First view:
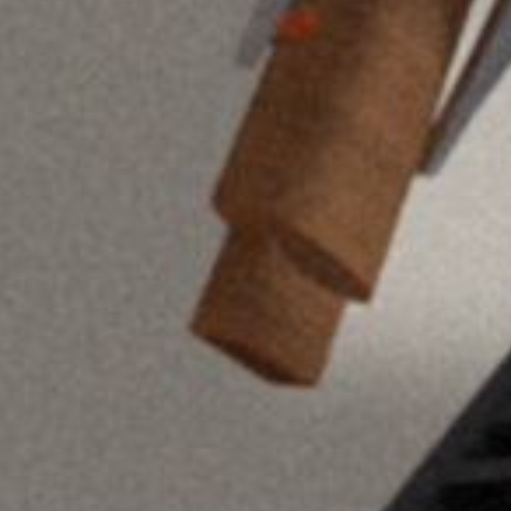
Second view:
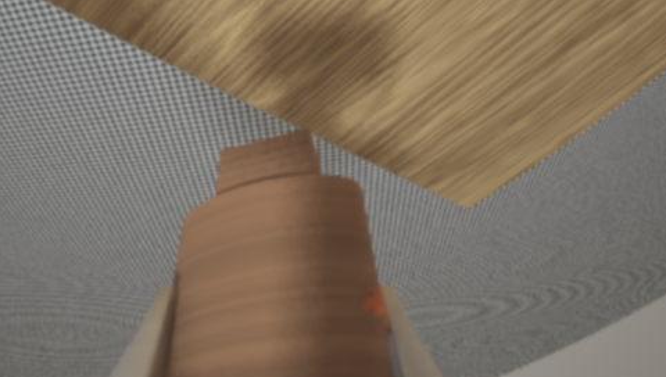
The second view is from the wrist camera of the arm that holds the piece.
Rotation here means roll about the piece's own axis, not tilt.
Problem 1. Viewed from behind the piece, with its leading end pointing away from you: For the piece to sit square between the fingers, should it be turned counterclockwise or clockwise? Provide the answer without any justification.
clockwise
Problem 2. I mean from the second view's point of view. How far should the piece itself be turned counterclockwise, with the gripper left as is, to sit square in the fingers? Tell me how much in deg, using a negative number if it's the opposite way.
-17
